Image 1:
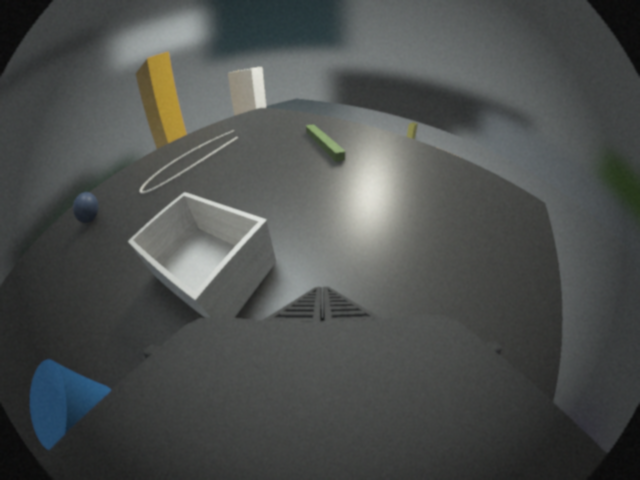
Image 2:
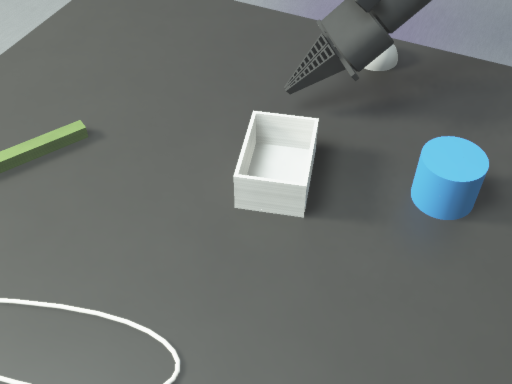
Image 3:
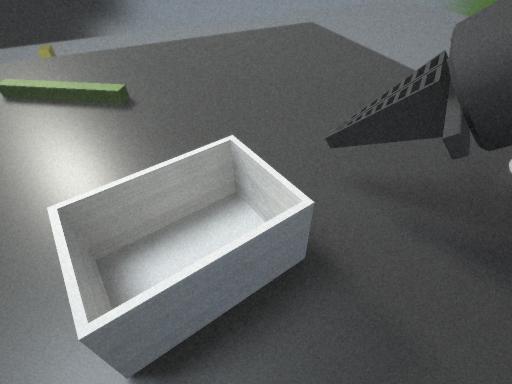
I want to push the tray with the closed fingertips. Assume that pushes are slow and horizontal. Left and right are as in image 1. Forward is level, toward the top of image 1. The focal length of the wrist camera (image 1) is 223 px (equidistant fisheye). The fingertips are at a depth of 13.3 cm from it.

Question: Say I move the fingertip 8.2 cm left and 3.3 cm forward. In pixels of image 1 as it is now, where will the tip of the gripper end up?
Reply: (214, 252)

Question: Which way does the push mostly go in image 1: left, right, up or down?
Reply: left

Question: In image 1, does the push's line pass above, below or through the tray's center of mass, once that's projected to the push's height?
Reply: Through it

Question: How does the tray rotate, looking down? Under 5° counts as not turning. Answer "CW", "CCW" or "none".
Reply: none

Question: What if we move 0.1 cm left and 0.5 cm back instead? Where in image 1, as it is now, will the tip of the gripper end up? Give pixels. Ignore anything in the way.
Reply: (320, 300)

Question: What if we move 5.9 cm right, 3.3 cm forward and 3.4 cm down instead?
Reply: (391, 277)

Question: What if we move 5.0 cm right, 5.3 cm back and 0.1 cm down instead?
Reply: (417, 373)

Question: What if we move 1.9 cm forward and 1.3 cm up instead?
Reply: (321, 255)

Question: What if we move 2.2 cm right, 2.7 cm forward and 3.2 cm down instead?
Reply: (350, 284)

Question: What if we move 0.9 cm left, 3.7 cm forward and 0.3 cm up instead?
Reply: (308, 245)

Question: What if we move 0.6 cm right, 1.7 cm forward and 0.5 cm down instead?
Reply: (330, 274)

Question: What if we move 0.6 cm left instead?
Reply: (312, 293)
